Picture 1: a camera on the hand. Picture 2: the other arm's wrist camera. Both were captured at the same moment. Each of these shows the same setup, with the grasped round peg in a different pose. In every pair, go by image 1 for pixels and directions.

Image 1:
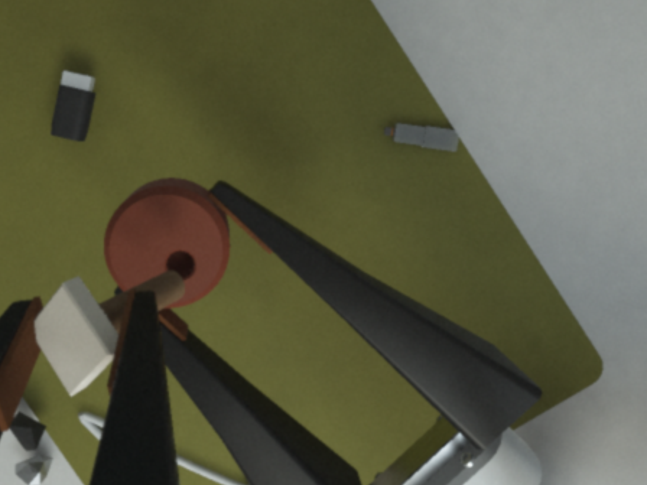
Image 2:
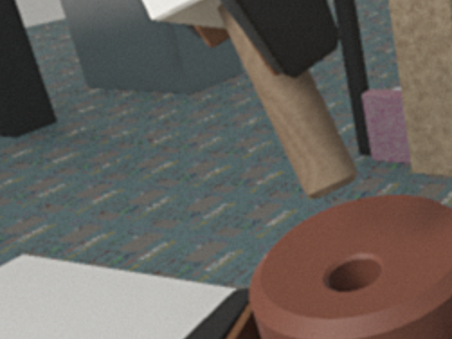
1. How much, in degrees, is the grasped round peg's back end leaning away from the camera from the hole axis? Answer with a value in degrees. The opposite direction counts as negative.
10.6
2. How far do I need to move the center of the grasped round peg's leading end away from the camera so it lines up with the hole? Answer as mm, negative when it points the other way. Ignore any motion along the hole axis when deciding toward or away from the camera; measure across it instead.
0.0
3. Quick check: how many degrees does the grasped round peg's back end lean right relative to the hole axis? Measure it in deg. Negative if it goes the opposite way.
-30.6
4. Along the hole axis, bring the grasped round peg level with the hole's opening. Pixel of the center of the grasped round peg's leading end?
[180, 264]
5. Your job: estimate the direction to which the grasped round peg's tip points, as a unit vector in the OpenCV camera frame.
[0.52, -0.13, 0.84]

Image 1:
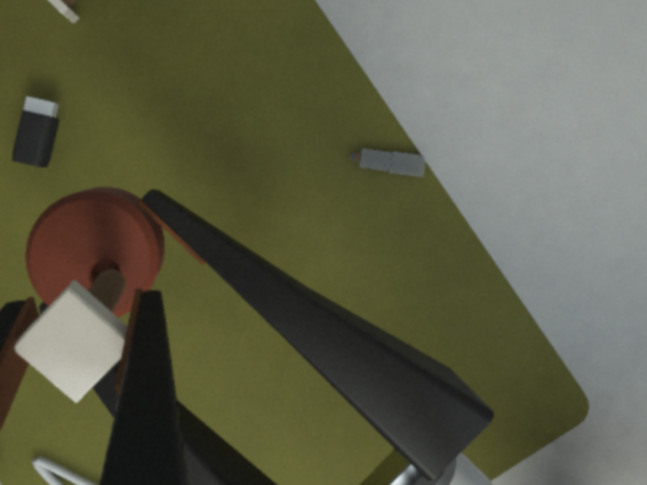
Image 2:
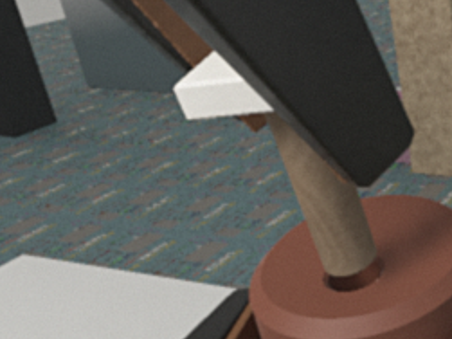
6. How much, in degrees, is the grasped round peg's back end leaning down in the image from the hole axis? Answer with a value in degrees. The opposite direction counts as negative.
5.4
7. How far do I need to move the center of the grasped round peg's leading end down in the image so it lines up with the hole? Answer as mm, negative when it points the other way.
-1.1
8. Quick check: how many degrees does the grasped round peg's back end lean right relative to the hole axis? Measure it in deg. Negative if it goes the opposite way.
0.0
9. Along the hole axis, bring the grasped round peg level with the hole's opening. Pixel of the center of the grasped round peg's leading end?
[115, 278]
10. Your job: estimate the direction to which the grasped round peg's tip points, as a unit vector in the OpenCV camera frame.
[-0.01, -0.13, 0.99]
